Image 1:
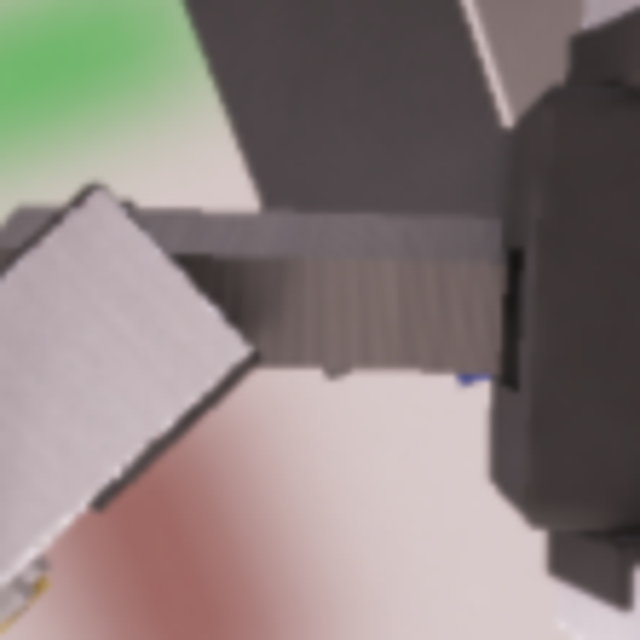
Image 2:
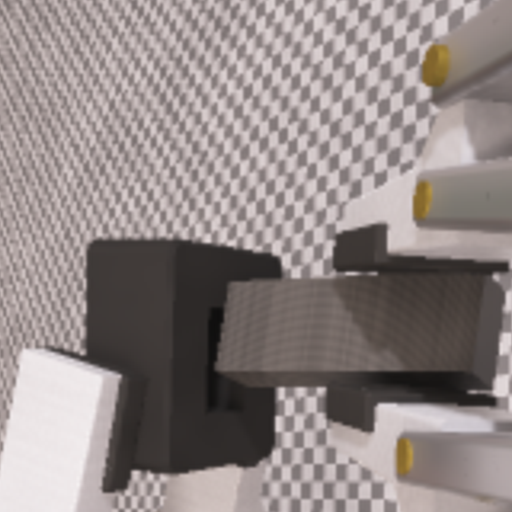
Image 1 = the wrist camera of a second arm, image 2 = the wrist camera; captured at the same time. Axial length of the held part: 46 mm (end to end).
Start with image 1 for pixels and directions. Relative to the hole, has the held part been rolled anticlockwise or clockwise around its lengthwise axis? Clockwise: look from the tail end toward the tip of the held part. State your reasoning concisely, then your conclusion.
Across its tip, its midline runs from (497, 347) to (502, 240)
Matched to the hole, that would run from (497, 350) to (501, 238)
So it's rolled about 17° clockwise
So: Clockwise
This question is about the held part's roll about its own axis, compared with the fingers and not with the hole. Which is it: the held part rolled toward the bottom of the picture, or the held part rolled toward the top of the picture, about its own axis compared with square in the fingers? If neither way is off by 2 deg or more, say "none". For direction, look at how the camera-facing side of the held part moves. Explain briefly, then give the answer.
Across its tip, its midline runs from (497, 347) to (502, 240)
Square in the fingers, that would run from (497, 350) to (501, 238)
So it's rolled about 17° toward the bottom of the picture
So: Down
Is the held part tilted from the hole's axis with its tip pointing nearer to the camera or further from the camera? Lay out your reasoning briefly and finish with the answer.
If it were straight, the held part would be seen about 85° from end-on
It's seen about 88° from end-on
Its tail end leans 88 - 85 = 3° further from the camera, so its tip points nearer to the camera
So: Nearer
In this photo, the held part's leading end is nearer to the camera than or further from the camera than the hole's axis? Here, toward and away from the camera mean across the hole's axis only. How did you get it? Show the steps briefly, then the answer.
Image 1: tip at (499, 294), hole at (510, 318)
Image 2: tip at (238, 335), hole at (227, 360)
Let g be the gap along the axis, d the offset away from image 1's camera, and s the offset downward in image 1
s ≈ -2.1 mm
In image 1 it looks 1.1 mm out along the axis: 0.99 g + 0.1 d = 1.1
In image 2 it looks -4.5 mm across the axis (down is positive): -1.0 d + 0.04 s = -4.5
Solving: g = 0.7 mm, d = 4.4 mm
So: Further
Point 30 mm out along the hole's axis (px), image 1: (174, 306)
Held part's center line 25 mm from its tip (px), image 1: (228, 286)
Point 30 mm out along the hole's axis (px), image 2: (384, 371)
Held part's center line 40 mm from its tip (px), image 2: (455, 331)
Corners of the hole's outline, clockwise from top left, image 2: (209, 307), (248, 309), (244, 410), (205, 413)
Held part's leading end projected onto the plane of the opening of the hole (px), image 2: (234, 335)
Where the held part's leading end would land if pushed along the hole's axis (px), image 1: (506, 295)
